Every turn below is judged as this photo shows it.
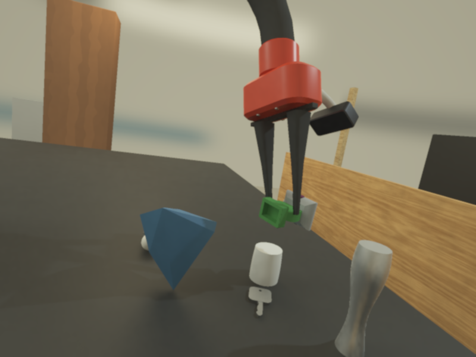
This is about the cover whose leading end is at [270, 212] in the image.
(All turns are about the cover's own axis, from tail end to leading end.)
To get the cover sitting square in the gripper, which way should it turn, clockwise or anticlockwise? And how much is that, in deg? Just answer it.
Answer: 19.9° anticlockwise
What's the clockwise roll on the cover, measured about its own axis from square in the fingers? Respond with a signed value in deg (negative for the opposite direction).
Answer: 19.9
